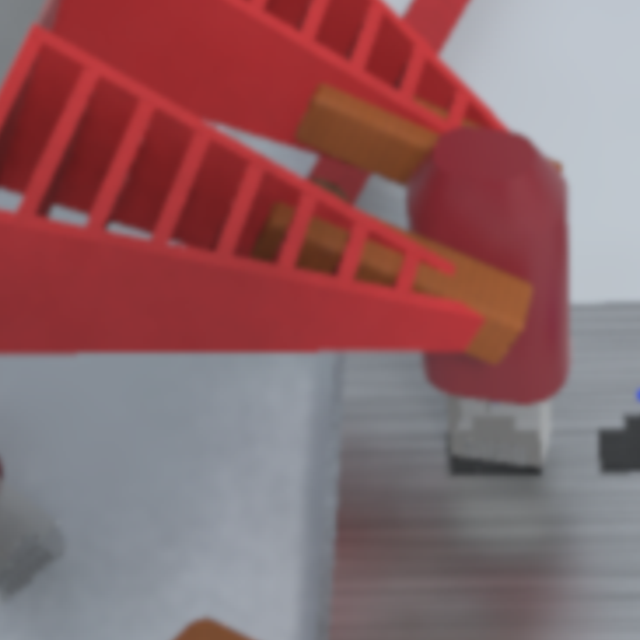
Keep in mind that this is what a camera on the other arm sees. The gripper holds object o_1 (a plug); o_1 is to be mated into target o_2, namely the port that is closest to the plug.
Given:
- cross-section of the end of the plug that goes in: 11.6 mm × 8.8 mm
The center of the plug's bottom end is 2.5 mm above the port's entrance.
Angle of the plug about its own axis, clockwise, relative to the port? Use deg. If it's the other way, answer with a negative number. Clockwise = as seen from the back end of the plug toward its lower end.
+11
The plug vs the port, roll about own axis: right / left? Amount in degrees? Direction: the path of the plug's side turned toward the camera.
left, 11 degrees
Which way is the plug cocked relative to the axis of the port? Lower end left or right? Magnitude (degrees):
0 degrees
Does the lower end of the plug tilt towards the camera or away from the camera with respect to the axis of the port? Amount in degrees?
towards, 1 degree
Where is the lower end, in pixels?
[501, 441]
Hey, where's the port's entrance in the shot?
[493, 452]
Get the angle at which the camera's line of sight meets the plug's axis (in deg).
38 degrees
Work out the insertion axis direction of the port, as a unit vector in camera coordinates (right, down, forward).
[0.04, 0.60, 0.80]
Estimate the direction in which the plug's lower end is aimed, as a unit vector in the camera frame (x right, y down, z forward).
[0.04, 0.61, 0.79]
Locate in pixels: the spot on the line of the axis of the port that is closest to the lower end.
[493, 441]
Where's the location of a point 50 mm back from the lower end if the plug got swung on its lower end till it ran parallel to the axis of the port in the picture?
[484, 160]
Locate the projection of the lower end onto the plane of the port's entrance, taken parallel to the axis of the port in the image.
[502, 453]
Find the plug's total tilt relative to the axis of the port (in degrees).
1 degree
